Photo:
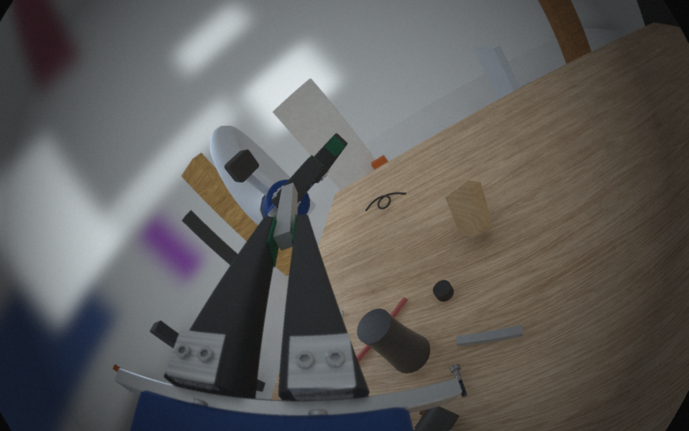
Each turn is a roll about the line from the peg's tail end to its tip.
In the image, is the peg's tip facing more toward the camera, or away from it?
away
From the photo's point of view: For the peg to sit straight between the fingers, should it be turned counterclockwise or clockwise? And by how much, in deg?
clockwise, 16°
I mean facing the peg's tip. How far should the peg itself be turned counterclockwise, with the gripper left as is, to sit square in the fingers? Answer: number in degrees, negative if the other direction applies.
16
